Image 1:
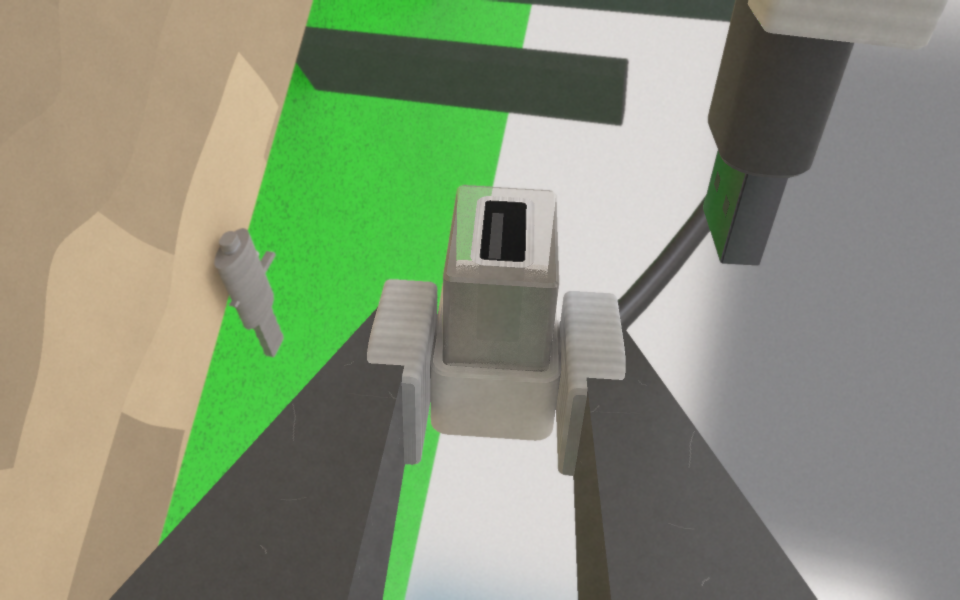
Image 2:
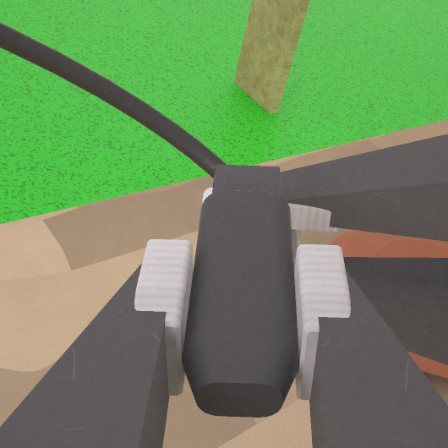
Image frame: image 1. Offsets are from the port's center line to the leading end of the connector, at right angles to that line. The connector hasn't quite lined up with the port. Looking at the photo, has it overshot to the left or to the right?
It has overshot to the right.
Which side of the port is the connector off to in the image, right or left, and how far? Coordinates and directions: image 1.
Right, 26 mm
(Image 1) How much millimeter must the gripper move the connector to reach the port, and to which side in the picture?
26 mm to the left
